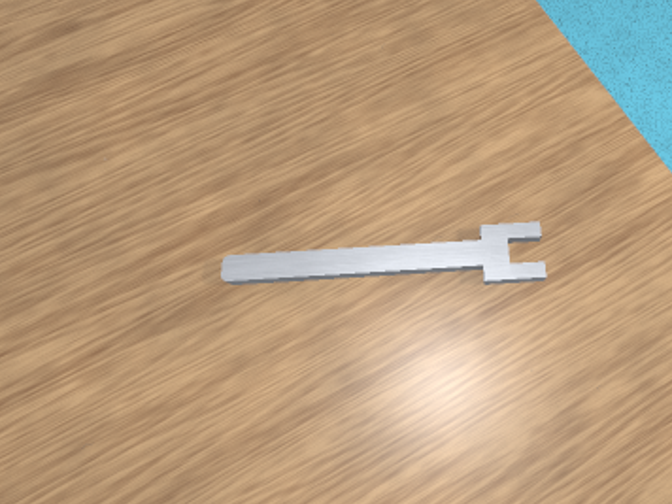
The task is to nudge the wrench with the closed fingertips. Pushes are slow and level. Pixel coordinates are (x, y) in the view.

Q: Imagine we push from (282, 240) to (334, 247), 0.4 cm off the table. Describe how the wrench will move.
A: It slides along with almost no turn.
